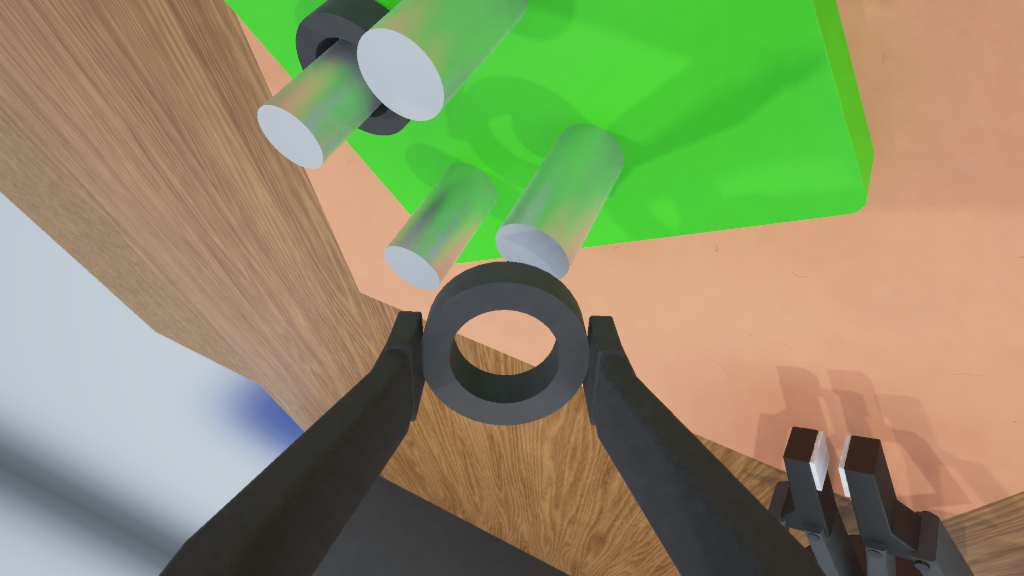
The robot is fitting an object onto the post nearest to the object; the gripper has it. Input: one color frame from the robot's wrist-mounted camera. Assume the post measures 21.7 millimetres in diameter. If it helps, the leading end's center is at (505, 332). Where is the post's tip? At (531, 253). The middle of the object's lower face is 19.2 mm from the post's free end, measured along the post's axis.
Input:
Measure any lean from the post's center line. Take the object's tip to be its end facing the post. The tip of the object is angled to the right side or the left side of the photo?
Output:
It is angled to the left side.
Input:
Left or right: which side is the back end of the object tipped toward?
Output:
Right
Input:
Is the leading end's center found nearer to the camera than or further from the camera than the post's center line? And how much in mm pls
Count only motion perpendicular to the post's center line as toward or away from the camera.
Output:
further, 10.3 mm
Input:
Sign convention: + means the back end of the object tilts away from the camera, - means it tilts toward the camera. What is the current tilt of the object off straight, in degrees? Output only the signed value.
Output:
-36.3
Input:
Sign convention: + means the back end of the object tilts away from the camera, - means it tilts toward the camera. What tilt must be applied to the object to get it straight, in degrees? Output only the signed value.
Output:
+36.3
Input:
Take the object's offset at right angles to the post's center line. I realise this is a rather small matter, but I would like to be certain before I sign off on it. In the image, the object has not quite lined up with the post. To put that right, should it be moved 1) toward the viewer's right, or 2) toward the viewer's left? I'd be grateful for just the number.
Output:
2
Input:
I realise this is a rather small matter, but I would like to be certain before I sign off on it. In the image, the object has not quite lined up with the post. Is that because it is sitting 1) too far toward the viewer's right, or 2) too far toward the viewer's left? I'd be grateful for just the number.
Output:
1
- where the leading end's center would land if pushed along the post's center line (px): (535, 279)
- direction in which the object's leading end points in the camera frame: [0.00, -0.44, 0.90]
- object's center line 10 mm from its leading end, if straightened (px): (488, 363)
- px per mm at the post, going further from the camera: 2.1
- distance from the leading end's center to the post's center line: 11.2 mm
